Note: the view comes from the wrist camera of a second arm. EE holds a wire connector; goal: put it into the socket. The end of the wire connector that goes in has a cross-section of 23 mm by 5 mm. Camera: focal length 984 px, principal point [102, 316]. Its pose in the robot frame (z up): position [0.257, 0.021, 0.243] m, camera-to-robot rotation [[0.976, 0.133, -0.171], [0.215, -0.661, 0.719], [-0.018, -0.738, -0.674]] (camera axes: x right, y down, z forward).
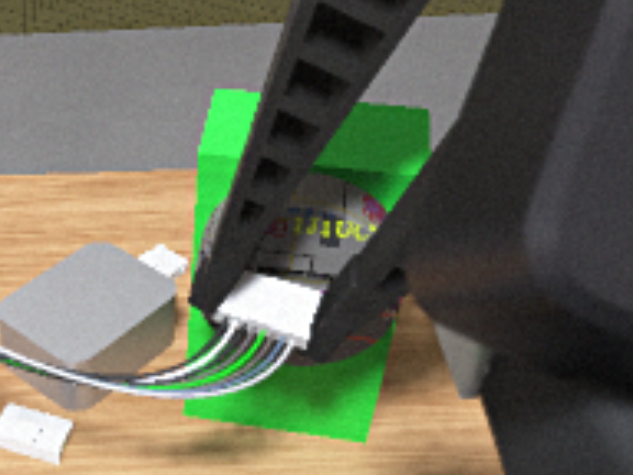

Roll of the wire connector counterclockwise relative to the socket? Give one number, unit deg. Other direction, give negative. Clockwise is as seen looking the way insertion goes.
-2
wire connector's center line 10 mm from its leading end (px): [264, 315]
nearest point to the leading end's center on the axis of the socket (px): [299, 289]
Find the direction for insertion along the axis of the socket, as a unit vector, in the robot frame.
[0.00, 1.00, 0.00]
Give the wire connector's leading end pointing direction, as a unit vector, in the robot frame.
[0.20, 0.94, 0.29]
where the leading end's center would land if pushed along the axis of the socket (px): [278, 273]
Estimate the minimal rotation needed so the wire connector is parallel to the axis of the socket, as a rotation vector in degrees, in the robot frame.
[-17, 0, 12]
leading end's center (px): [277, 284]
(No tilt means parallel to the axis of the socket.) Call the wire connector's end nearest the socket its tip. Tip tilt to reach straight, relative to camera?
17° away from the camera.
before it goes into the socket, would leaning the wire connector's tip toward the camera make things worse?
yes
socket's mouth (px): [300, 279]
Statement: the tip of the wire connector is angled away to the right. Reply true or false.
true
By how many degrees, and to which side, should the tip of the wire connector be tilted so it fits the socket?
12° to the left
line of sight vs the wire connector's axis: 58°
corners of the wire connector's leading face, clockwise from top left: [234, 265], [321, 292], [319, 302], [234, 276]
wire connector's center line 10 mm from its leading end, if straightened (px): [273, 309]
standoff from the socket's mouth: 4 mm
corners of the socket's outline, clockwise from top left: [256, 265], [348, 276], [344, 292], [254, 281]
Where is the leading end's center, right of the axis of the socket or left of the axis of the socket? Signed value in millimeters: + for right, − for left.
-6
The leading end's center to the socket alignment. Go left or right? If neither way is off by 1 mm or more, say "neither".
right
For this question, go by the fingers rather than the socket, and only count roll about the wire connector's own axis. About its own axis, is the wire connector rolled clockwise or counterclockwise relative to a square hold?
counterclockwise
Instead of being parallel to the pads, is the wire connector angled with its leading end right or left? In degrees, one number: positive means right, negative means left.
4
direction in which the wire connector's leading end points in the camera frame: [0.39, -0.81, 0.44]
